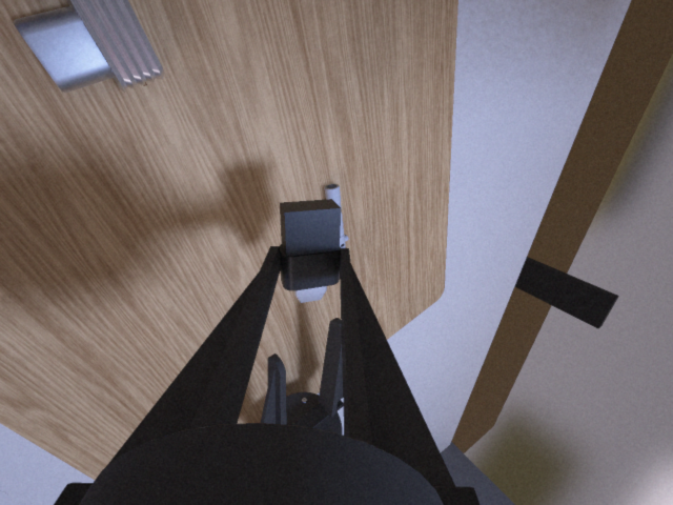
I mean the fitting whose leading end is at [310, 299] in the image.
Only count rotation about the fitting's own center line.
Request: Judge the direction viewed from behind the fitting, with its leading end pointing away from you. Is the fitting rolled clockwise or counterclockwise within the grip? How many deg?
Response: Counterclockwise, 18°

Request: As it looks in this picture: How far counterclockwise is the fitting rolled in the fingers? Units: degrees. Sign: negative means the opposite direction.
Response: 18

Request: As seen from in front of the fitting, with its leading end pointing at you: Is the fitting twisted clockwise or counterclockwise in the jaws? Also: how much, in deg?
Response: Clockwise, 18°
